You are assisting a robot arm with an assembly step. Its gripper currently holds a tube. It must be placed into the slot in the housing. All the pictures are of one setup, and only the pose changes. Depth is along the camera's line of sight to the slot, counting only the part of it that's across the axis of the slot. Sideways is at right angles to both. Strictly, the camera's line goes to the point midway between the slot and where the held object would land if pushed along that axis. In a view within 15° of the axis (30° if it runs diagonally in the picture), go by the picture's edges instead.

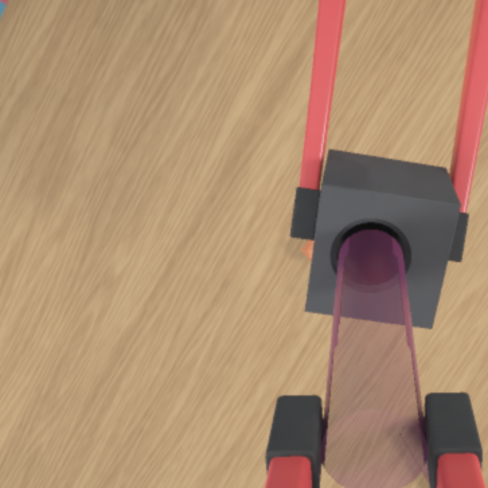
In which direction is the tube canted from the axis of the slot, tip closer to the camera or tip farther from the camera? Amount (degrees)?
0°
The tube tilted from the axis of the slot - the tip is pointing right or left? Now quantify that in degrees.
0°
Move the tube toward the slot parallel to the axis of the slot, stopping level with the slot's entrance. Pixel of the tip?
[370, 256]
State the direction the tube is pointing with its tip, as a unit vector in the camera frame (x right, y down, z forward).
[-0.02, -0.44, 0.90]

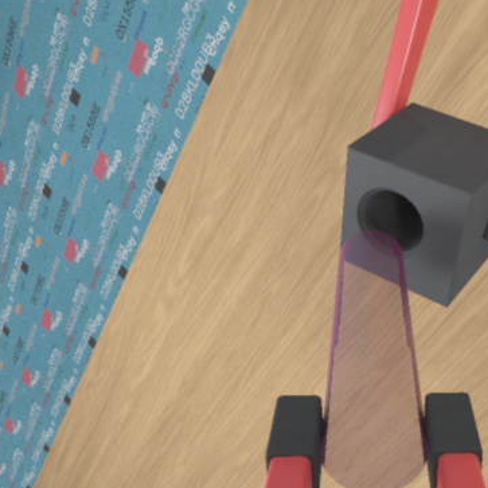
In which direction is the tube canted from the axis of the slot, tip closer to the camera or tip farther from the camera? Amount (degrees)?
30° farther
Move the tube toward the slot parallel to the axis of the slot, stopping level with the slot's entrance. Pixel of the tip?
[390, 240]
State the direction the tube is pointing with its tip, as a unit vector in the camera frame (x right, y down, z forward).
[-0.02, -0.44, 0.90]

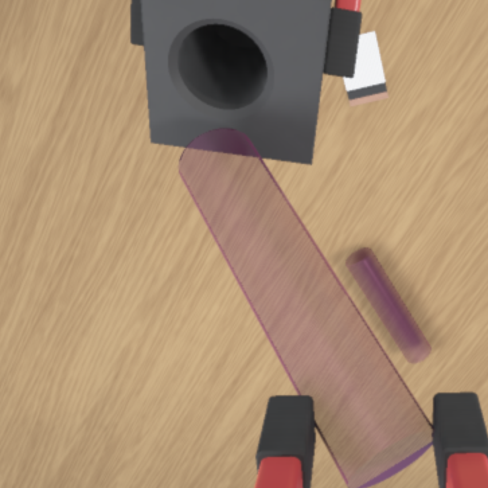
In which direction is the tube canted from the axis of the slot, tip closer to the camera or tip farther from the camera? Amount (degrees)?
0°
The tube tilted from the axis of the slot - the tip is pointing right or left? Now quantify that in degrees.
32° left
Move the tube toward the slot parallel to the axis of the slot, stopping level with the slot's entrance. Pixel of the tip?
[218, 146]
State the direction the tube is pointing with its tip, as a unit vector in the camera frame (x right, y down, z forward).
[-0.49, -0.74, 0.46]
